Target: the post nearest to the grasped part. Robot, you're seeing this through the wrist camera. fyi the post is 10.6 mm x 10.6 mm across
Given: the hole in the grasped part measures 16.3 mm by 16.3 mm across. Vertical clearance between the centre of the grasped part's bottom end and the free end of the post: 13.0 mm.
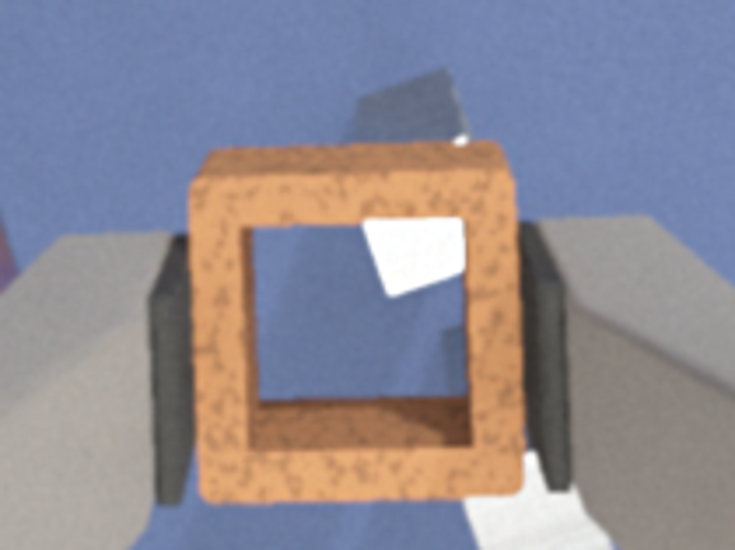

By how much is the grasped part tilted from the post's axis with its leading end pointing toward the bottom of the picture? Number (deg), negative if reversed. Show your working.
Leading end at [359, 293]
10 mm back along its center line: [356, 335]
If it were straight, that would be at [356, 335]
The difference has a component of 0.0 px toward the top of the picture
At about 13.91 px/mm, that's 0.0 / 13.91 = 0.0 mm
Its rear end leans asin(0.0 / 10) = 0° that way
=> 0

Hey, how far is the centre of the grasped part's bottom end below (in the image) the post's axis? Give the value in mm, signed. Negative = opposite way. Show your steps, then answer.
Leading end at [359, 293], post at [427, 215]
Gap along the axis ≈ 13.0 mm
Pushed straight on, it lands at [361, 247]
Its miss has a component of 32.3 px toward the bottom of the picture
Scale that way ≈ 11.56 px/mm
Offset = 32.3 / 11.56 = 2.8 mm
=> 2.8

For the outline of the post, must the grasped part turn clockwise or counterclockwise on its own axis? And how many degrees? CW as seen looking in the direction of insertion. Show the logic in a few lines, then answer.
Across its leading end, its midline runs from [210, 296] to [509, 289]
Matched to the post, that would run from [218, 341] to [500, 244]
So it's rolled about 18° clockwise
=> 18° counterclockwise
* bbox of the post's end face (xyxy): [349, 137, 506, 293]
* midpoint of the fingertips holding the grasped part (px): [357, 316]
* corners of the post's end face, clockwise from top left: [349, 178], [464, 137], [506, 253], [390, 293]
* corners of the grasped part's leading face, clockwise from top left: [204, 147], [503, 139], [514, 439], [215, 445]
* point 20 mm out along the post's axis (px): [434, 285]
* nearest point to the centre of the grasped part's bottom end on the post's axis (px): [431, 258]
